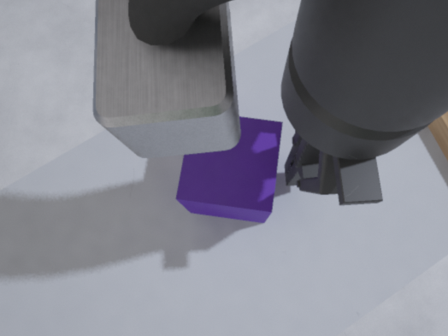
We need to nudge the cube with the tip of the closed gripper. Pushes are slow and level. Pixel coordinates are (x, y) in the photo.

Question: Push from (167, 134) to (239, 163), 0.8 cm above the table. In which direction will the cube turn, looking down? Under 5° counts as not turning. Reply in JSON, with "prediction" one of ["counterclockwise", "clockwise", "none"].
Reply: {"prediction": "clockwise"}
